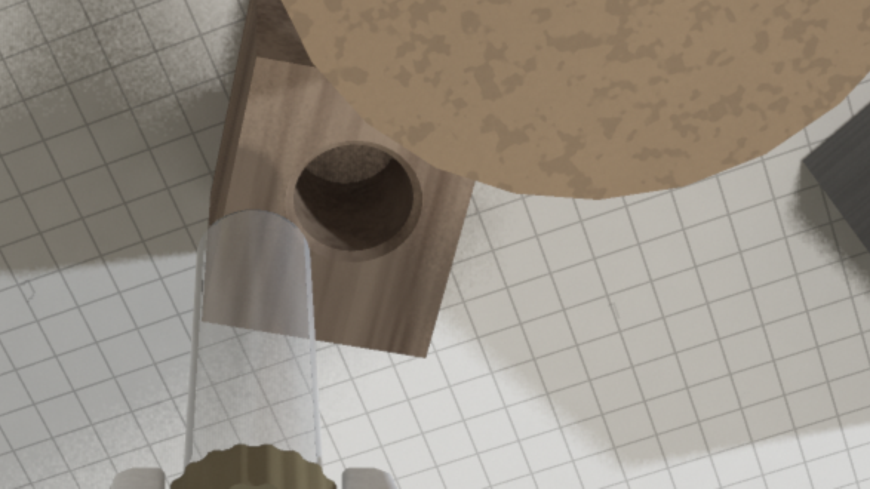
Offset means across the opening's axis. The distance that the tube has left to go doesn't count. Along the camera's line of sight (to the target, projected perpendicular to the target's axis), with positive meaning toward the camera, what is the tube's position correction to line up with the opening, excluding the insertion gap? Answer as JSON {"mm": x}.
{"mm": -10.4}

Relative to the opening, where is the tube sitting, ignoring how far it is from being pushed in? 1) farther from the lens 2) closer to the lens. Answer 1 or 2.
2

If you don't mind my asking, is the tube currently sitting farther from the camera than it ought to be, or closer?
closer

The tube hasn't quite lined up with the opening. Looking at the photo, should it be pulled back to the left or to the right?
It should be pulled back to the right.

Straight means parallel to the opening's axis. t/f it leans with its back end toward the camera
false

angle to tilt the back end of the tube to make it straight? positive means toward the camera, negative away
+2.5°
